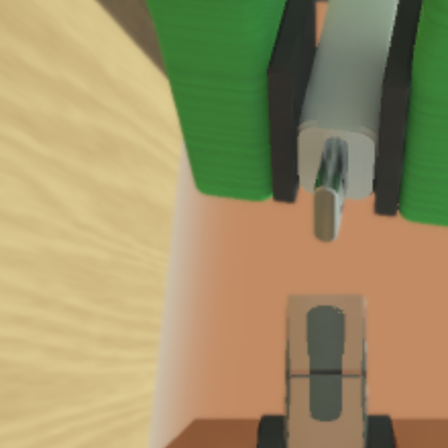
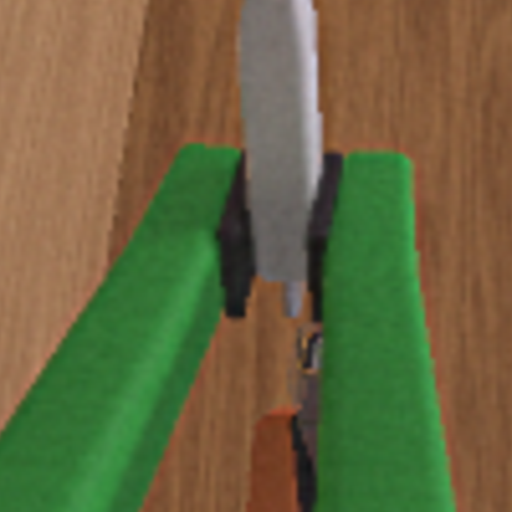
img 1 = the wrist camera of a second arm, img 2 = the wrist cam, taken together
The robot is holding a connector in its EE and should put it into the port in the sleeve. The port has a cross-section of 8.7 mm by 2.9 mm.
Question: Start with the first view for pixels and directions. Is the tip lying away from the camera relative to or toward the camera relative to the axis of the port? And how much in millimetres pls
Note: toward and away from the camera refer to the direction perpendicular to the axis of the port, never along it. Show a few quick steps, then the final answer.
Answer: The first view: tip at (324, 216), port at (325, 334)
The second view: tip at (293, 299), port at (315, 351)
Let g be the gap along the axis, d the offset away from the first view's camera, and s the offset to the right in the first view
s ≈ -0.1 mm
In the first view it looks 11.6 mm out along the axis: 0.83 g - 0.56 d = 11.6
In the second view it looks 7.6 mm out along the axis: 0.76 g + 0.61 d - 0.2 s = 7.6
Solving: g = 12.1 mm, d = -2.7 mm
So: 2.7 mm toward
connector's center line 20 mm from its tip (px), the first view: (354, 76)
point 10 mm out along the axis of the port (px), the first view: (325, 251)
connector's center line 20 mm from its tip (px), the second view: (285, 177)
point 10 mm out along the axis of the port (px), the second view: (300, 297)
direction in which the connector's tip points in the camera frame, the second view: [0.00, 0.88, 0.48]
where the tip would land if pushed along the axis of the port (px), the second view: (312, 364)
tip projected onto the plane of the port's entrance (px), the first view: (324, 317)
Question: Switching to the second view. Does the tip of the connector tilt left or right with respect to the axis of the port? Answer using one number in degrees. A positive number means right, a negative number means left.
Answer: -9
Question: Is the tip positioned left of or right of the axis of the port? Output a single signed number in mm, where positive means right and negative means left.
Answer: -0.9
